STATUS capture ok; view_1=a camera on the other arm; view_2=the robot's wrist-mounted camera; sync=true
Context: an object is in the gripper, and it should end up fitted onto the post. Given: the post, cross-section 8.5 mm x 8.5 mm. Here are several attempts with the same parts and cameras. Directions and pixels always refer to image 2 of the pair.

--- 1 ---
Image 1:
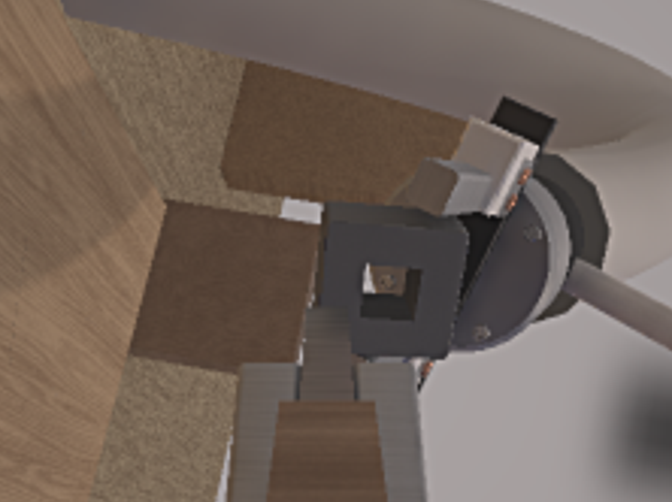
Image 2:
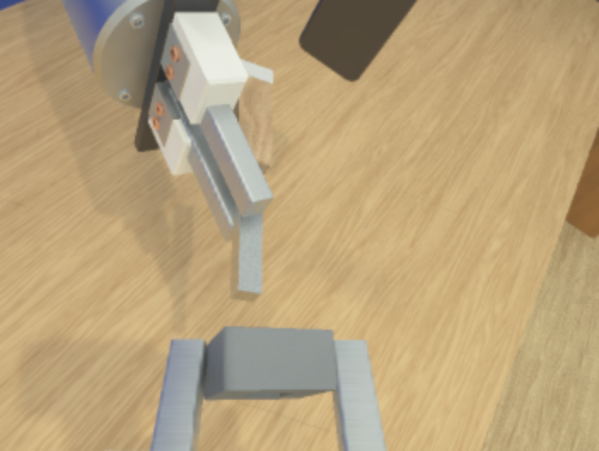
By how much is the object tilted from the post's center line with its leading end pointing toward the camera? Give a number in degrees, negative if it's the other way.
6
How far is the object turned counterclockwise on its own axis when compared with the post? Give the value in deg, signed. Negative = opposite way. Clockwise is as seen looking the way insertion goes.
6
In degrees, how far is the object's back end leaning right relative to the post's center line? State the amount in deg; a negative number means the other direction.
3

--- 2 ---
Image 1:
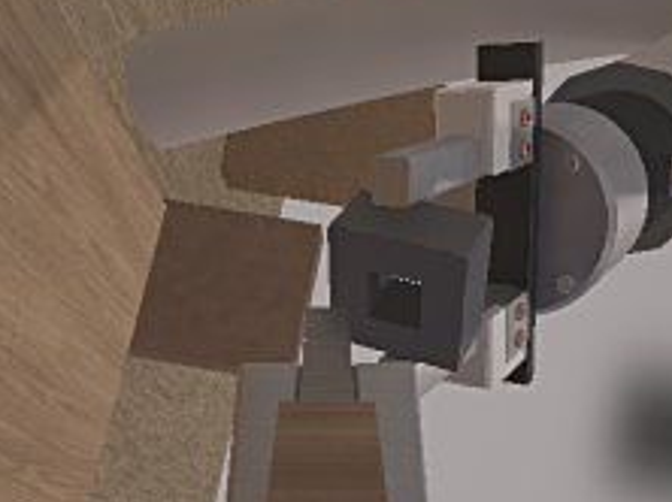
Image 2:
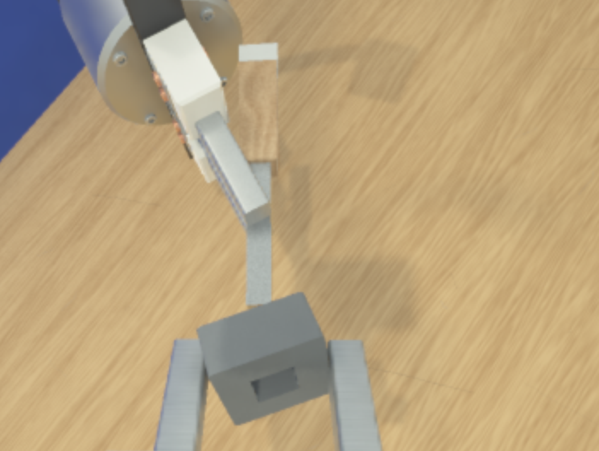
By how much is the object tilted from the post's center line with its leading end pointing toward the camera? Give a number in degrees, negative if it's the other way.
-29
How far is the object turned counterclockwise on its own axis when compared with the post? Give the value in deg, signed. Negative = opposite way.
3
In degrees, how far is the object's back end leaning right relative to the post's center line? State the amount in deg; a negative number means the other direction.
16

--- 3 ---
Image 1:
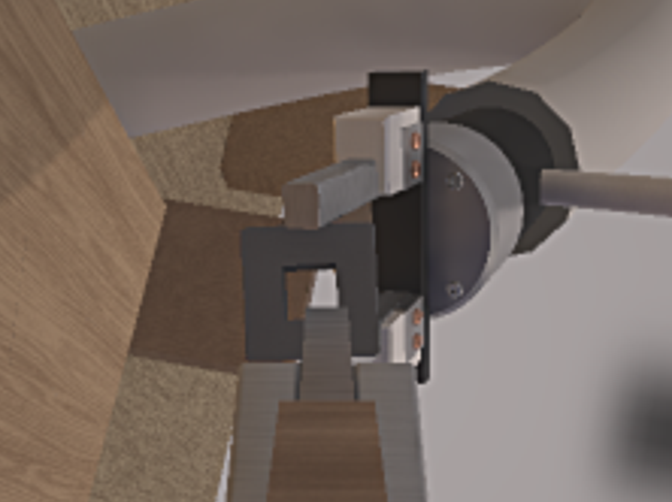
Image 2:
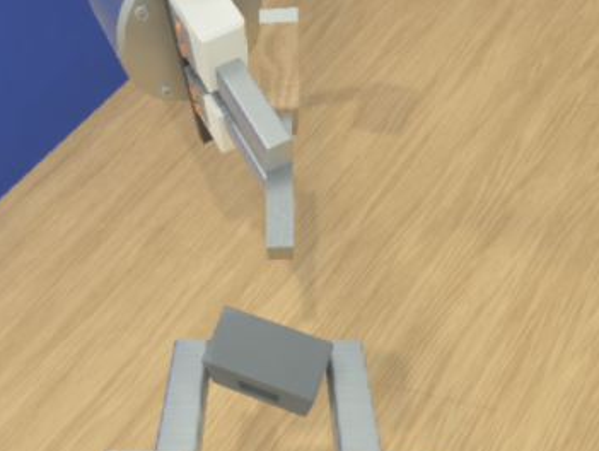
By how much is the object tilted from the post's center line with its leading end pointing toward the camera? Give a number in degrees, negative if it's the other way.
0
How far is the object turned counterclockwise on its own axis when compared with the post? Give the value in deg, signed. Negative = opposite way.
-3
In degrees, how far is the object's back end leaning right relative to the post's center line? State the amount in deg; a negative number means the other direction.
-20

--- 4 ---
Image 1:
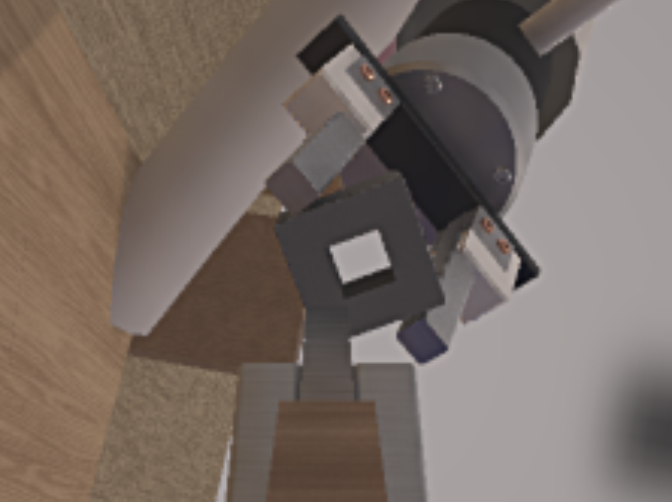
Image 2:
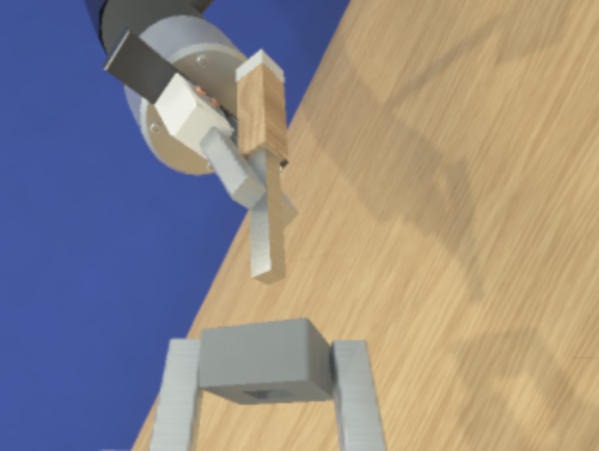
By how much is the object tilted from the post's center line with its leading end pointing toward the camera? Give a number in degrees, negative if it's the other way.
2
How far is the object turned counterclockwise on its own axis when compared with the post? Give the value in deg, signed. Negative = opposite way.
-20
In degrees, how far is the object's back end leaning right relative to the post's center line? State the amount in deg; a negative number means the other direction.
-3
